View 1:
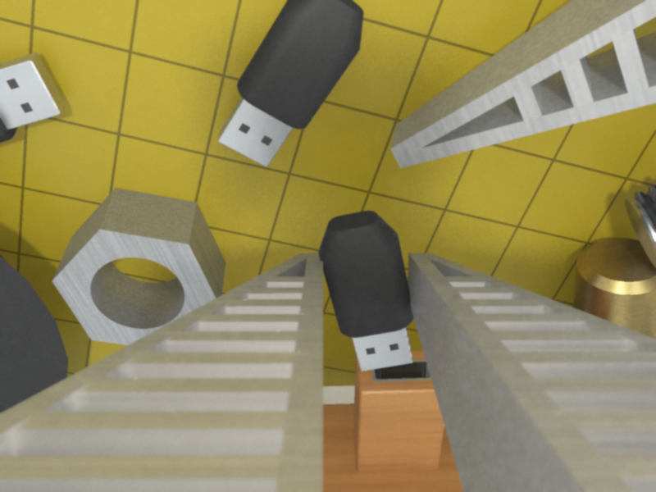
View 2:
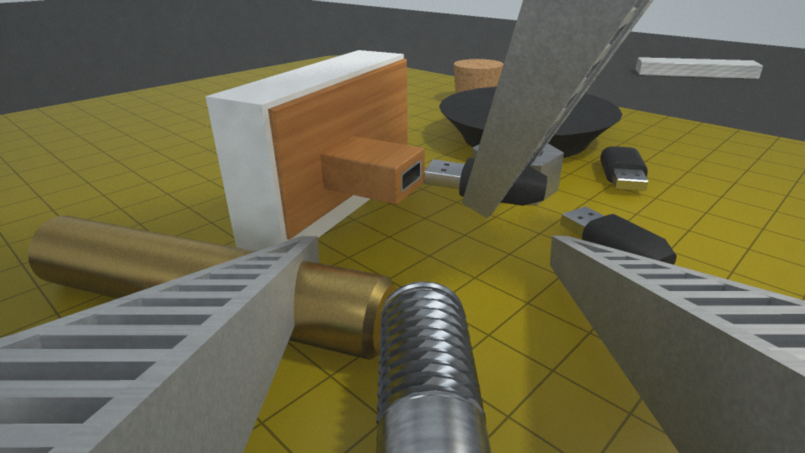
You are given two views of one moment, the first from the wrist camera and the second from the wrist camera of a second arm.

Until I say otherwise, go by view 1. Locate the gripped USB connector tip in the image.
(386, 361)
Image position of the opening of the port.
(401, 370)
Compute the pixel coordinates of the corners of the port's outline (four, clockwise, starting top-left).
(373, 363), (427, 361), (430, 377), (375, 379)
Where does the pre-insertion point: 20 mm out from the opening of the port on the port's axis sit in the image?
(407, 304)
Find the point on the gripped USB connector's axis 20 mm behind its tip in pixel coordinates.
(369, 292)
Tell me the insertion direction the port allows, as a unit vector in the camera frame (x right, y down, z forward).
[0.00, 0.81, 0.59]
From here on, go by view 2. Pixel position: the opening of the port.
(411, 175)
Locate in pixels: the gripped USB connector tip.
(427, 171)
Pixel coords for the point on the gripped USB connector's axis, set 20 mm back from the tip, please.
(488, 180)
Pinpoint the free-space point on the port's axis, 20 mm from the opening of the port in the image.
(468, 186)
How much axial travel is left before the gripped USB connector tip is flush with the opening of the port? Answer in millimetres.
4 mm
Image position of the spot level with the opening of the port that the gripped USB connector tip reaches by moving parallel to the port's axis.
(416, 169)
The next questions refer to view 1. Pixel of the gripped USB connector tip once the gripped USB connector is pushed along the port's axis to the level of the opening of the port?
(385, 373)
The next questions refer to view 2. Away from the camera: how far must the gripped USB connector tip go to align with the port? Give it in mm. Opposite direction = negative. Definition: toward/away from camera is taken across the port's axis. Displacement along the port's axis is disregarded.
-3
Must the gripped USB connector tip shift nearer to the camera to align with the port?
Yes
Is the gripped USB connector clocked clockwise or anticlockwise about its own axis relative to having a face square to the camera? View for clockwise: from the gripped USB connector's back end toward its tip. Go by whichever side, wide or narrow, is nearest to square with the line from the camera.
Anticlockwise
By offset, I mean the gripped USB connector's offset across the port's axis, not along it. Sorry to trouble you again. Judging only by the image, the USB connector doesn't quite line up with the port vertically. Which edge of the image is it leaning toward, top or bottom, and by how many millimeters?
Top, 2 mm
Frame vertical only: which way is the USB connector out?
Toward the top
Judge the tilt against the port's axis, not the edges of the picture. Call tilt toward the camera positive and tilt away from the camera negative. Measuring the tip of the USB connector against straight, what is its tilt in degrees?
+13°
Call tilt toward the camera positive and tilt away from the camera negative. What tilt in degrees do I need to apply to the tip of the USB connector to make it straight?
-13°
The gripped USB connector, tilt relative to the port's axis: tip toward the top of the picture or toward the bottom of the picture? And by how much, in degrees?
Down, 2°
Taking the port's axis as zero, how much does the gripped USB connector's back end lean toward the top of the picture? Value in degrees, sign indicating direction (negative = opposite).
2
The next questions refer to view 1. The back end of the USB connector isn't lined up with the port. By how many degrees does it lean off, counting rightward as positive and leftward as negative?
-13°
